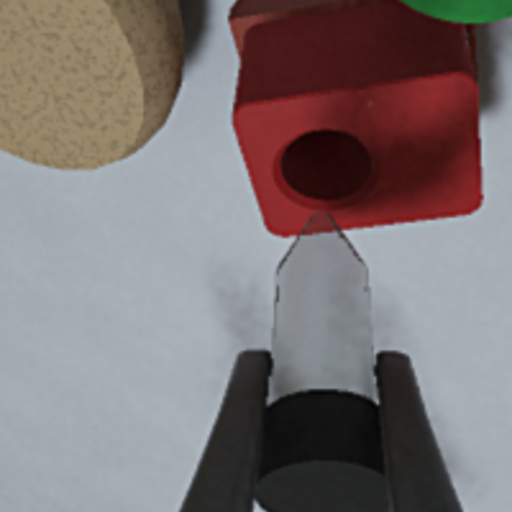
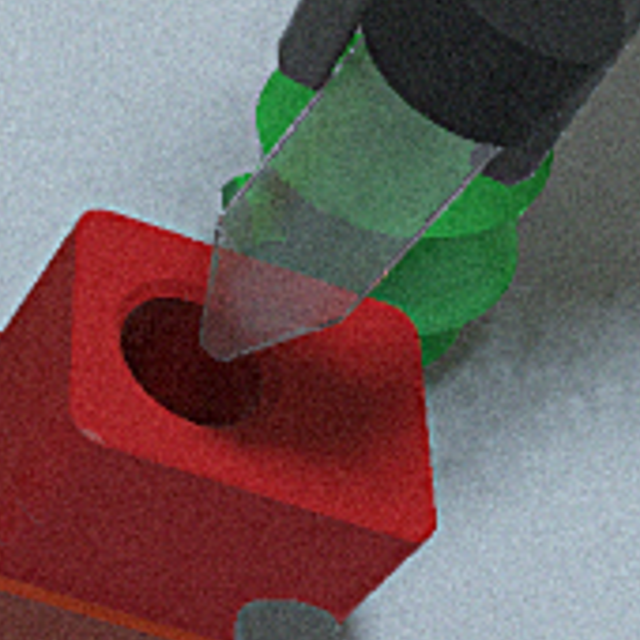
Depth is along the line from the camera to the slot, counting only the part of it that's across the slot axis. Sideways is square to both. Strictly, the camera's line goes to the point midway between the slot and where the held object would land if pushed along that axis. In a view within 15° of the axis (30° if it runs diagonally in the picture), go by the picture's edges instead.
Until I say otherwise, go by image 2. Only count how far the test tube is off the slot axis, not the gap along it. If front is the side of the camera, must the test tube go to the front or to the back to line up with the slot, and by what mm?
To the back, 5.9 mm.
